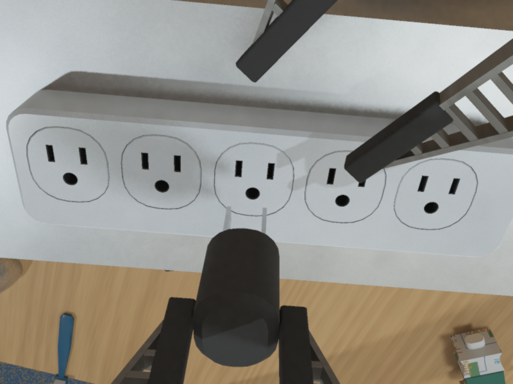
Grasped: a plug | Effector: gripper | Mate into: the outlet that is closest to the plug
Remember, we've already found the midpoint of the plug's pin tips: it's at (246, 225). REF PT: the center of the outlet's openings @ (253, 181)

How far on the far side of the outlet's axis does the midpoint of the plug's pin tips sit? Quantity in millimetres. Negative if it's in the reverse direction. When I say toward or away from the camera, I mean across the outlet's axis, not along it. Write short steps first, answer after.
Tip at (246, 225), outlet at (253, 181)
Gap along the axis ≈ 23.4 mm
Pushed straight in, it lands at (249, 191)
Its miss has a component of 10.7 px to the far side
Scale that way ≈ 2.11 px/mm
Offset = 10.7 / 2.11 = 5.1 mm
Answer: 5.1
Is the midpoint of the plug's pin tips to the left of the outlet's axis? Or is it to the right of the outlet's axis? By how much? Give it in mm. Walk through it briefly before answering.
Tip at (246, 225), outlet at (253, 181)
Gap along the axis ≈ 23.4 mm
Pushed straight in, it lands at (249, 191)
Its miss has a component of 3.8 px left
Scale that way ≈ 2.47 px/mm
Offset = 3.8 / 2.47 = 1.5 mm
Answer: 1.5 mm left
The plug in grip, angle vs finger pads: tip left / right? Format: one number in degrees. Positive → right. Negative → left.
1
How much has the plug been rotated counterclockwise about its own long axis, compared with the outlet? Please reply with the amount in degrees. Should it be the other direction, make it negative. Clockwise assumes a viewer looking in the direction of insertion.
3
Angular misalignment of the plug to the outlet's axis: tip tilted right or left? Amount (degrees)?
1 deg right
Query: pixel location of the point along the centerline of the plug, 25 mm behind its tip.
(242, 270)
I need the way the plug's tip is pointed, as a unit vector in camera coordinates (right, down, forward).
[0.04, -0.52, 0.85]
